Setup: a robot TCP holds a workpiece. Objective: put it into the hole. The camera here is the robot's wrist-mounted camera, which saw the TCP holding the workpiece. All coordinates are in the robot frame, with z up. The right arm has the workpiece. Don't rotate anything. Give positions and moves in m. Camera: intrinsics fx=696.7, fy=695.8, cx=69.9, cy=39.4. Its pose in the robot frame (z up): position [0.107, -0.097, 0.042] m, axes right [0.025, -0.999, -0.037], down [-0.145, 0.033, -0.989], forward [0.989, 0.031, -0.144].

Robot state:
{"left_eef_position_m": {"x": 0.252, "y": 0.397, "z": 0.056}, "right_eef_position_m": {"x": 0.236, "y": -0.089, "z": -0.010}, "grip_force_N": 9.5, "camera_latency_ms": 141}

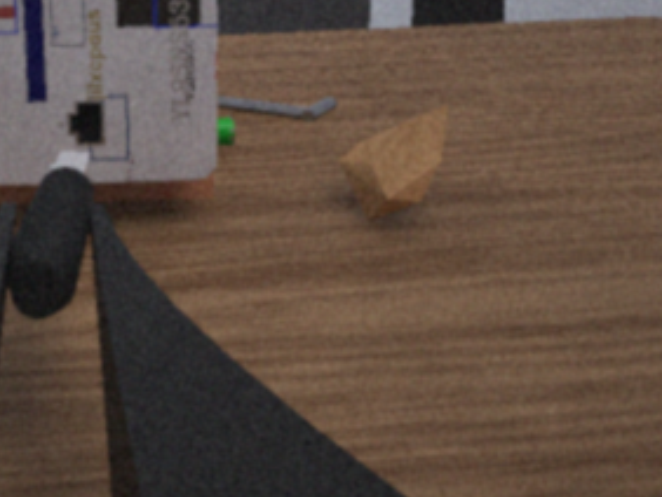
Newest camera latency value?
141 ms
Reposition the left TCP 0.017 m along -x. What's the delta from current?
{"x": -0.017, "y": 0.000, "z": 0.000}
